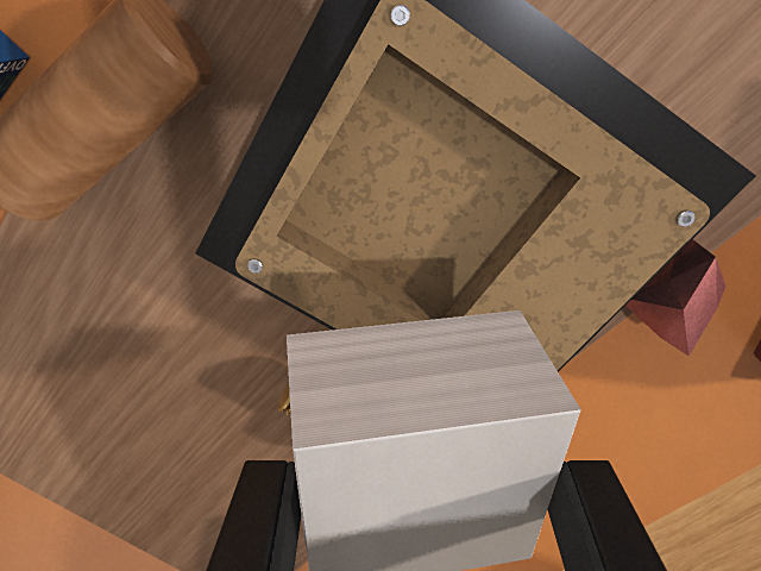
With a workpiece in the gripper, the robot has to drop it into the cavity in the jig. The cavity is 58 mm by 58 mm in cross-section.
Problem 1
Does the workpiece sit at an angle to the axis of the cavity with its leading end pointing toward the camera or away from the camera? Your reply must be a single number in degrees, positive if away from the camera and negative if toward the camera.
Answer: -8
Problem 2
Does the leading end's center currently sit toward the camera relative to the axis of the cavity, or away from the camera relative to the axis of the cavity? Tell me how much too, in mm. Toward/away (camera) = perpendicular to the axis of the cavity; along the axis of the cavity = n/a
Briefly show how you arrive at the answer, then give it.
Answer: Leading end at (402, 402), cavity at (421, 208)
Gap along the axis ≈ 34.0 mm
Pushed straight in, it lands at (406, 327)
Its miss has a component of 119.5 px away from the camera
Scale that way ≈ 3.18 px/mm
Offset = 119.5 / 3.18 = 37.6 mm
Answer: 37.6 mm away
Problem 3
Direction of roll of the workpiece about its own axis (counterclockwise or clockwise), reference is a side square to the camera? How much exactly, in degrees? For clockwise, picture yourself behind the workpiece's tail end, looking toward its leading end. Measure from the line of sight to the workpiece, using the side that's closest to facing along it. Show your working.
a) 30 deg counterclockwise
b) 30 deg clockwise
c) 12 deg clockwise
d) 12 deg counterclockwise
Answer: Across its leading end, its midline runs from (296, 416) to (502, 389)
Square to the camera, that would run from (300, 431) to (503, 374)
So it's rolled about 12° clockwise
Answer: c
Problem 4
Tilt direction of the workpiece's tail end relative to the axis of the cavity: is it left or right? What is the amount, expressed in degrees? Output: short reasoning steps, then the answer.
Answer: Leading end at (402, 402)
20 mm back along its center line: (421, 472)
If it were straight, that would be at (399, 464)
The difference has a component of 22.6 px right
At about 4.71 px/mm, that's 22.6 / 4.71 = 4.8 mm
Its tail end leans asin(4.8 / 20) = 14° that way, so its leading end points left
Answer: 14 deg right
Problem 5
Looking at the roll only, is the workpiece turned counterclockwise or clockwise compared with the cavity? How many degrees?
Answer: 32 deg counterclockwise
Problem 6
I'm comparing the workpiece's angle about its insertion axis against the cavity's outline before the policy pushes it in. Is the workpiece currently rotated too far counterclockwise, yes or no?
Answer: Yes.
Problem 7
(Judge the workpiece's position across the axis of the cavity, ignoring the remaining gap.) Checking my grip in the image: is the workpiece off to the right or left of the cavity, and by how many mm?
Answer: Left, 3.2 mm
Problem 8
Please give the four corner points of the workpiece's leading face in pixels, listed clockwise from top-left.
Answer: (286, 333), (519, 309), (489, 454), (303, 481)
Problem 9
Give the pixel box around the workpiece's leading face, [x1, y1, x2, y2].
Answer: [286, 309, 519, 481]
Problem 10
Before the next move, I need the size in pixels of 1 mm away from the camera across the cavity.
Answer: 3.6
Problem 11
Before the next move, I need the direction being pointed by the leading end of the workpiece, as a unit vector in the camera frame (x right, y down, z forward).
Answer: [-0.17, -0.58, 0.80]
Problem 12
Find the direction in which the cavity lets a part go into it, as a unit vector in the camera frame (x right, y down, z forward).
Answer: [0.07, -0.47, 0.88]
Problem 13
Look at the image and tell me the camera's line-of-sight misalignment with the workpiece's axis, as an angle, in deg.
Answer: 50
